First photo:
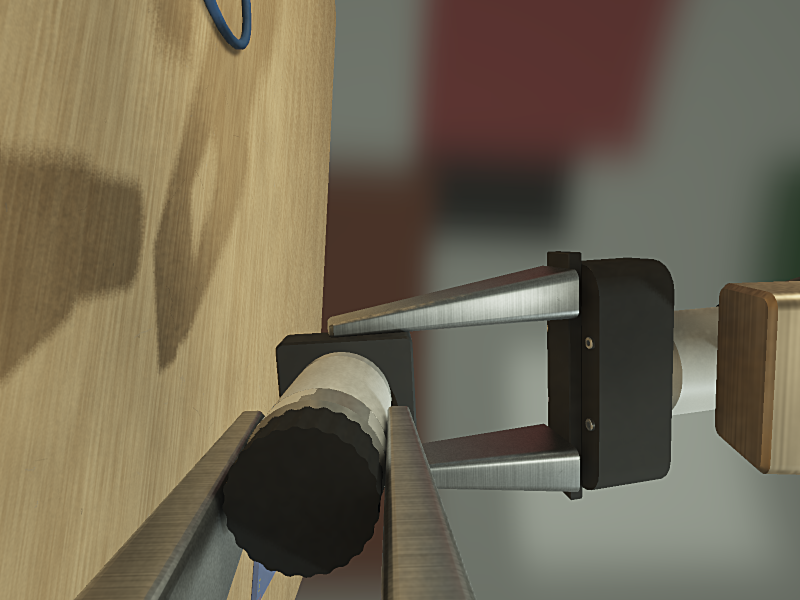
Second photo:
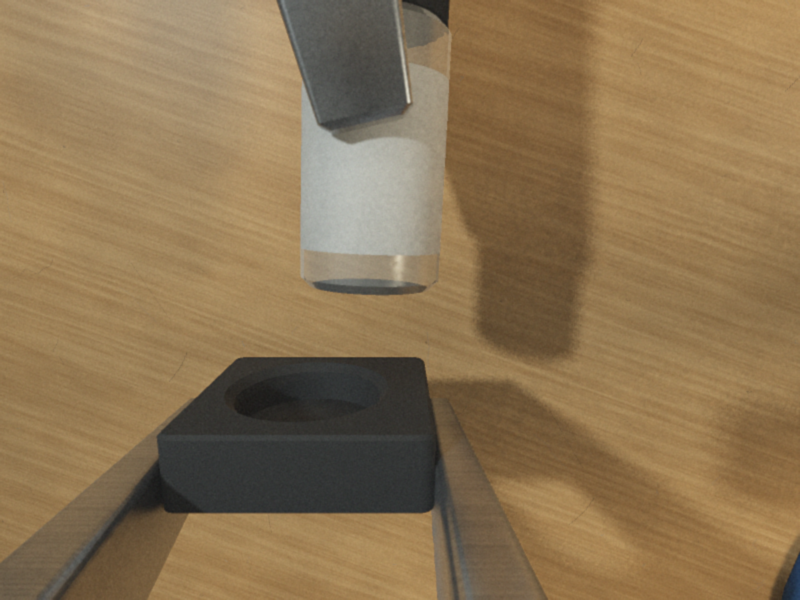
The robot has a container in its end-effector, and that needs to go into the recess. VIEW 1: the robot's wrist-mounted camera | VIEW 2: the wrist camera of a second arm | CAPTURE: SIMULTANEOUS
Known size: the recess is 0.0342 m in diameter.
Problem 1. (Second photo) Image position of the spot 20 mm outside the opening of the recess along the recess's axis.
x=305, y=305

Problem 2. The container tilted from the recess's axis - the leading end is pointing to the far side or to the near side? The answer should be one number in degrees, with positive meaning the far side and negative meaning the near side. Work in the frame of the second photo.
-1.4

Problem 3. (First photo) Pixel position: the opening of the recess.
x=347, y=415

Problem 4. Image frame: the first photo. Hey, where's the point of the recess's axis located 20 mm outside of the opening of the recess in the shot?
x=342, y=437

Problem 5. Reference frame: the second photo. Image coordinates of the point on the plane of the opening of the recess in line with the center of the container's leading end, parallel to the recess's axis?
x=371, y=389

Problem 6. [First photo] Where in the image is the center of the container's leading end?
x=343, y=398

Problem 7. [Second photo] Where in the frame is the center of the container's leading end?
x=369, y=285

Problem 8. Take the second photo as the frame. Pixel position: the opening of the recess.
x=308, y=387

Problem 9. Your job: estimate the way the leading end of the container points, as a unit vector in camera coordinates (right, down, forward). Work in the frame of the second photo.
[-0.04, 0.99, 0.16]

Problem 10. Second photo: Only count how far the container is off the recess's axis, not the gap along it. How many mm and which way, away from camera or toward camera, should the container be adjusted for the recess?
3.3 mm away from the camera.

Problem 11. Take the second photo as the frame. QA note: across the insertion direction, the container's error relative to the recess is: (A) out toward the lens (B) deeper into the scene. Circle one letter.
A

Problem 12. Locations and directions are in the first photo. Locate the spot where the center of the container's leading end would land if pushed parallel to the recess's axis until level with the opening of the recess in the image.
x=348, y=376

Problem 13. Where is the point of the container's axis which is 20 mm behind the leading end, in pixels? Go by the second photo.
x=372, y=195

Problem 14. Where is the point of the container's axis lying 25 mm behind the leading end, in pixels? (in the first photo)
x=332, y=425

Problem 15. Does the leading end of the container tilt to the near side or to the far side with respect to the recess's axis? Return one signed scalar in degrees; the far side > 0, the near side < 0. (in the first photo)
1.8

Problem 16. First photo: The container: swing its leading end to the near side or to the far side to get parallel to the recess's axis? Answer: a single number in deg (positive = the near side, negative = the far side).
1.8
